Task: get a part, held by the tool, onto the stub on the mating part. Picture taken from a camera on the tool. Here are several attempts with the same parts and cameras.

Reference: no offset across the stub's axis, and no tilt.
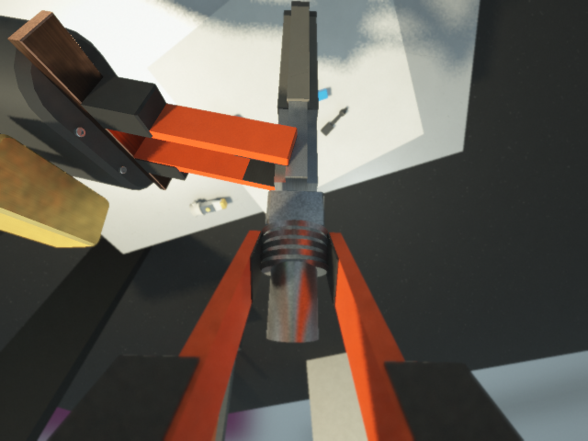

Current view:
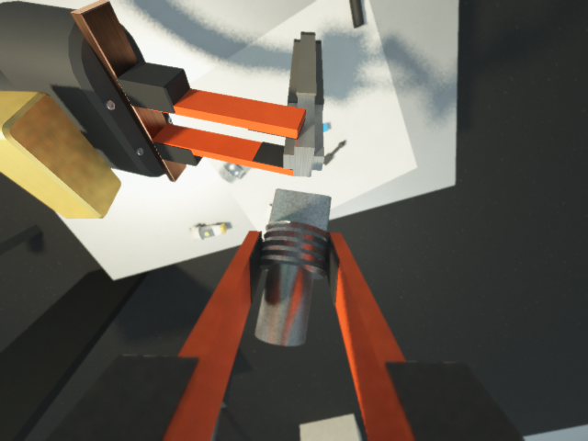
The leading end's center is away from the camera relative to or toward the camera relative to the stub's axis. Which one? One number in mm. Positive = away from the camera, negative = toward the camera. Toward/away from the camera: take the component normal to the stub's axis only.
+1.9
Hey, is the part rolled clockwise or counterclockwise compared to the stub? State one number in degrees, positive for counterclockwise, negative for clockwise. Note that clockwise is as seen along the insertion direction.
+1
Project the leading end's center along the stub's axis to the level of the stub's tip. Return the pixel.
(304, 165)
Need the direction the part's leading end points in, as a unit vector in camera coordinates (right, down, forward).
[0.16, -0.92, 0.35]
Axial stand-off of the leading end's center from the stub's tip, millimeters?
28.0 mm

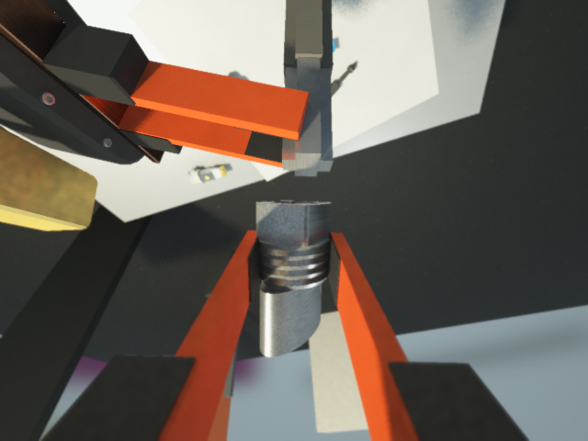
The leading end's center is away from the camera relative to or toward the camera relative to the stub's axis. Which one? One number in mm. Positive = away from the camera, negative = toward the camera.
+5.1
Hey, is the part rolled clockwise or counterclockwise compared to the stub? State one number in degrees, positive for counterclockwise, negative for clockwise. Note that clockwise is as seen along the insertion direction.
+30
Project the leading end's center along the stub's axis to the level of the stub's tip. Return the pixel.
(295, 170)
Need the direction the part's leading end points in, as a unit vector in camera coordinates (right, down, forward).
[0.01, -1.00, -0.09]
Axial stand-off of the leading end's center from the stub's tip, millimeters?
16.6 mm

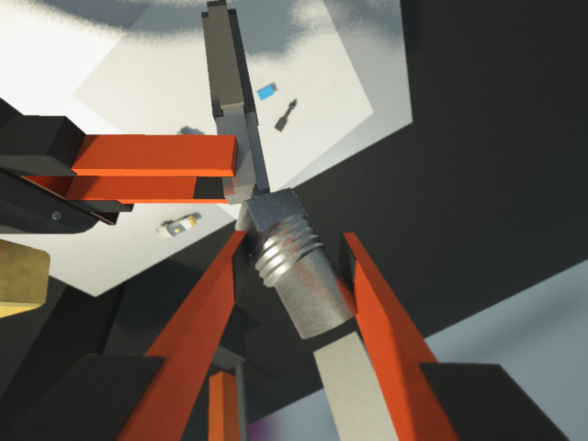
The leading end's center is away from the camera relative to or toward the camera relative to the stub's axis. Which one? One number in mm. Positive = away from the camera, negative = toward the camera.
+1.4
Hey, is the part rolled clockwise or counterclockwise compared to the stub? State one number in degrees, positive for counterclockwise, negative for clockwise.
-21
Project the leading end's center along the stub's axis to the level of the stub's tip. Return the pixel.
(260, 196)
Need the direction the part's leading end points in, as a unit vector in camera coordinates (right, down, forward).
[-0.50, -0.80, 0.32]
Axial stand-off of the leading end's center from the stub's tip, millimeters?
7.1 mm

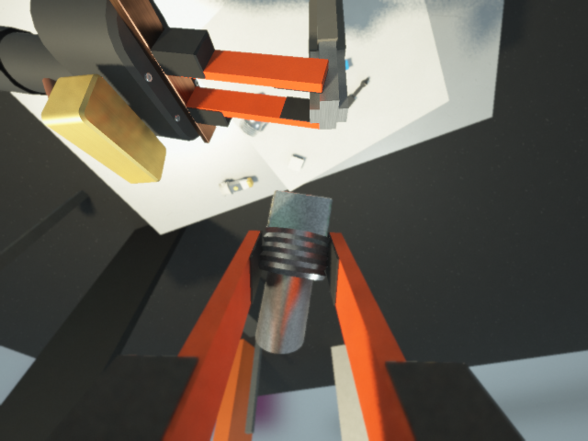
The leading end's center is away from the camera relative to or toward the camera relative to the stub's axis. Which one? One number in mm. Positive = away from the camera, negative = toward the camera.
-4.9
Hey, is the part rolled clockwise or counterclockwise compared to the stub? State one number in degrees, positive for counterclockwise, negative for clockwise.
-3
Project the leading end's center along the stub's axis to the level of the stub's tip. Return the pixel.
(305, 111)
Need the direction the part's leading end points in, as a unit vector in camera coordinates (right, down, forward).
[0.17, -0.96, 0.21]
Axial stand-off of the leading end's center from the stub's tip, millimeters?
60.9 mm

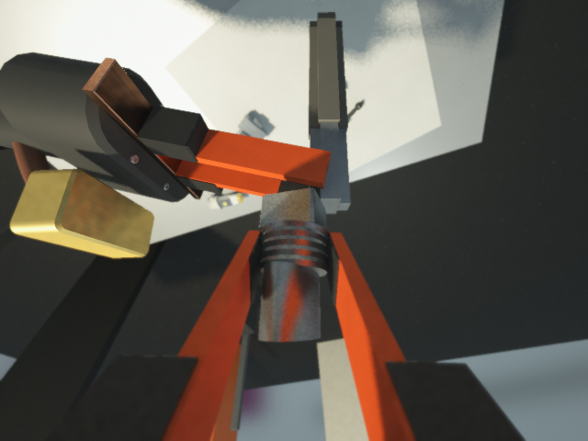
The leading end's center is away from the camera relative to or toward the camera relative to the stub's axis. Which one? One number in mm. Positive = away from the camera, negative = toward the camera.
-15.3
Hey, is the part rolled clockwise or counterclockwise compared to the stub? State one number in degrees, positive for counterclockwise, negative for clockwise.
+18
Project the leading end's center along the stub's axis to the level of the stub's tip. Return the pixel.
(295, 195)
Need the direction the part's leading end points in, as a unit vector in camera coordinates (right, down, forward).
[0.02, -0.91, 0.41]
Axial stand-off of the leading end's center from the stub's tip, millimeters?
4.4 mm
